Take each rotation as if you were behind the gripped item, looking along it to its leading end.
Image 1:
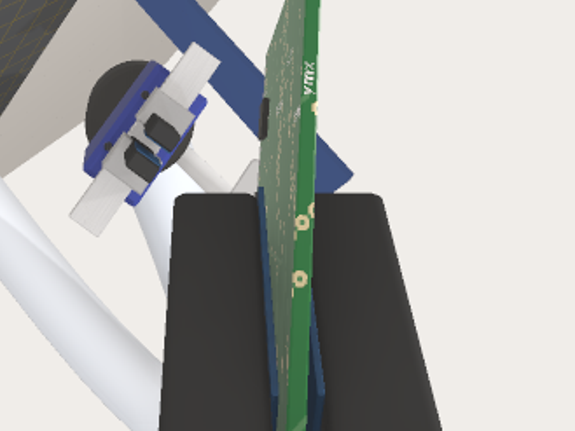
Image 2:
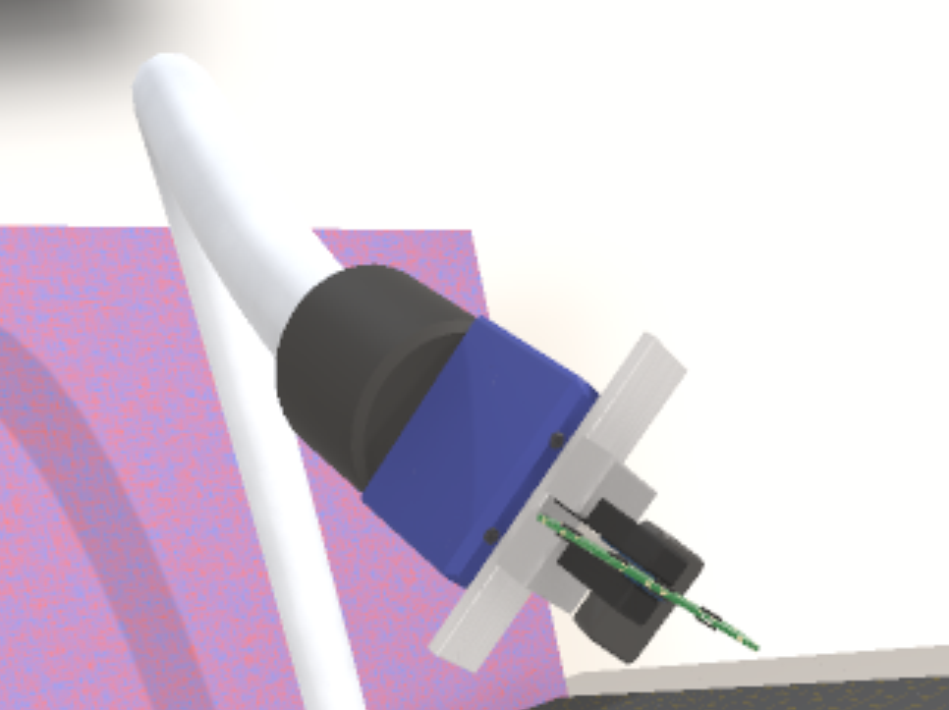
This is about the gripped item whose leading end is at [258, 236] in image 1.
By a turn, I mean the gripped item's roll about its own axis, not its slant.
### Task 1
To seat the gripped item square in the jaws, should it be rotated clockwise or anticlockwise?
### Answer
Anticlockwise
